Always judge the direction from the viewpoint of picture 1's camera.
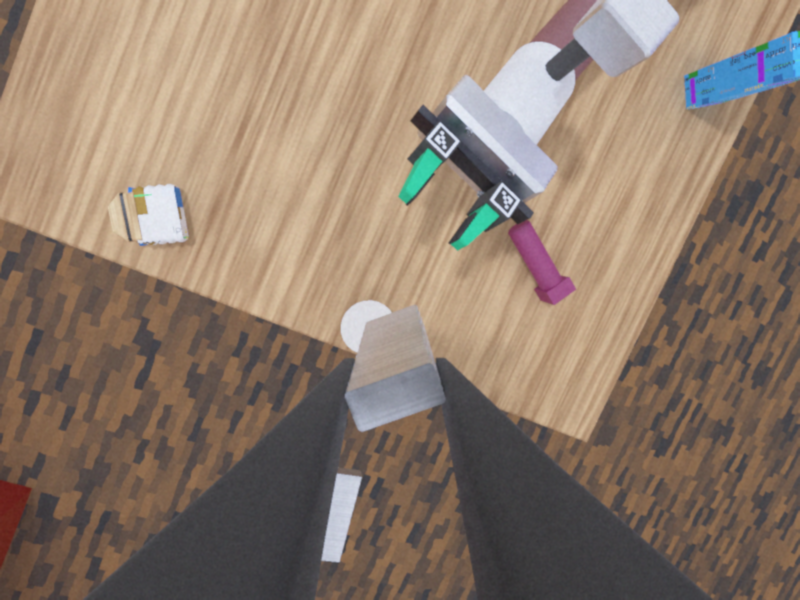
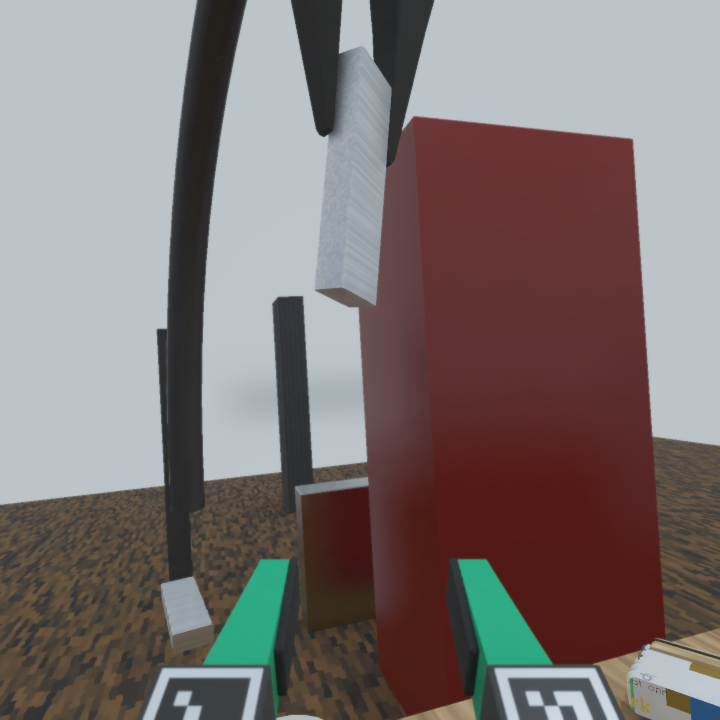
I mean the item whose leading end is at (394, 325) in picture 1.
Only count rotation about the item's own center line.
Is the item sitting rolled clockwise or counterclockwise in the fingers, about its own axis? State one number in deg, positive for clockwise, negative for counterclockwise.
-20
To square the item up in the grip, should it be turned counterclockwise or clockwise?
Clockwise
